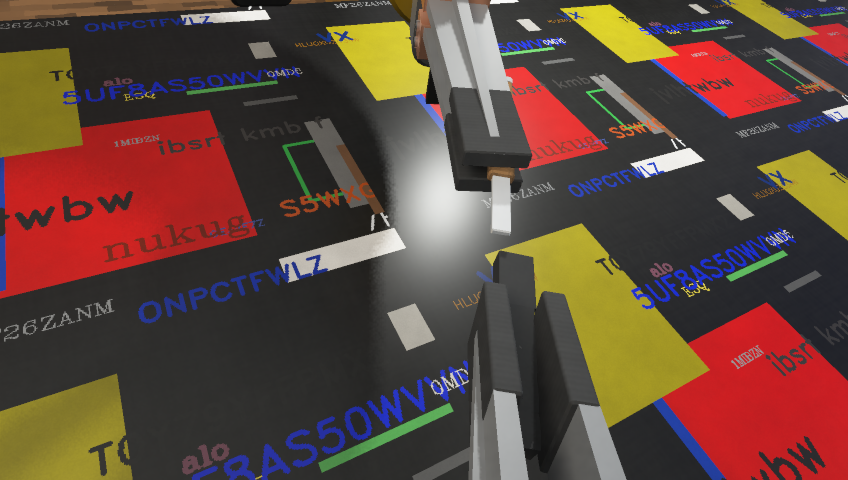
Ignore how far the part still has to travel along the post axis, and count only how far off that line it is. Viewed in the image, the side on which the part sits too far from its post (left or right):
Right
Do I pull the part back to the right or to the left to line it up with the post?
left
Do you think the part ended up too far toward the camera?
No
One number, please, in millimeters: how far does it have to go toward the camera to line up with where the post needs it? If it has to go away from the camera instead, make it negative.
+6.9 mm
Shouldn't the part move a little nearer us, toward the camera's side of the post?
Yes
